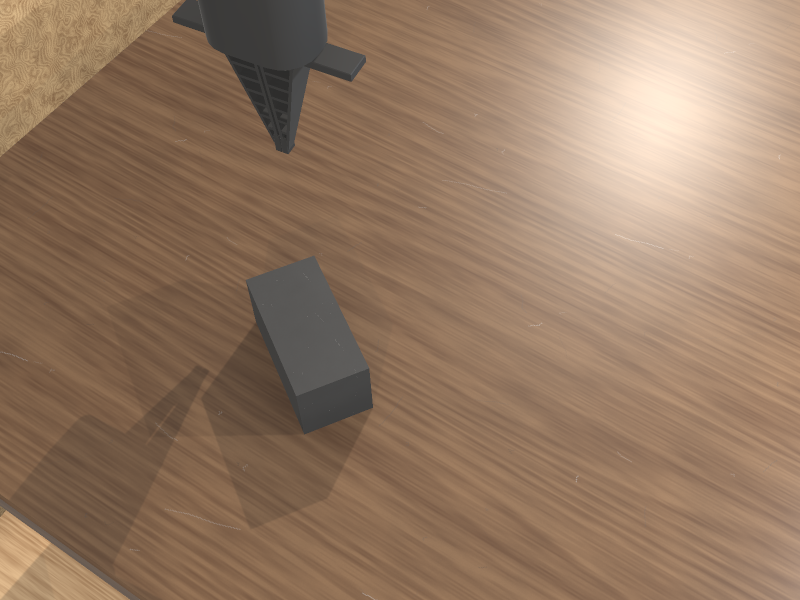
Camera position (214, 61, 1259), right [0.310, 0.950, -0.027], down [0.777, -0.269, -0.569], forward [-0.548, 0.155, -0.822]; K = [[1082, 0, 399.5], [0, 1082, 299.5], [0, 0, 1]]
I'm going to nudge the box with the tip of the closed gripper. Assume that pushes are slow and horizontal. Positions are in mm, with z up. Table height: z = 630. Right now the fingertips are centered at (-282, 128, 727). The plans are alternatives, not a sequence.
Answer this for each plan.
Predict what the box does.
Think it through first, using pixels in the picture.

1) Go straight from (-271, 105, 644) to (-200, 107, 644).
Center of mass: (309, 343)
Path: (272, 245) to (301, 322)
Looking along the push, its line passes 1 mm left of the center of mass.
That leaves almost no lever to turn it.
Answer: It slides along with almost no turn.

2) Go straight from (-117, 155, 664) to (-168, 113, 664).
Center of mass: (309, 343)
Path: (405, 388) to (318, 342)
The line of the push goes through the center of mass.
The fingertip meets that side 56° from head-on, so it slides along it, and the force ends up left of the center of mass.
That turns it clockwise.
Answer: It slides, and turns clockwise by about 20° (seen from above).

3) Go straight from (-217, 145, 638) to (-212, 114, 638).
Center of mass: (309, 343)
Path: (347, 294) to (307, 312)
Looking along the push, its line passes 35 mm right of the center of mass.
Pushing on the right turns it counterclockwise.
Answer: It slides, and turns counterclockwise by about 20° (seen from above).

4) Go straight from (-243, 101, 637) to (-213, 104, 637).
Center of mass: (309, 343)
Path: (278, 282) to (292, 314)
The line of the push goes through the center of mass.
That leaves almost no lever to turn it.
Answer: It slides along with almost no turn.
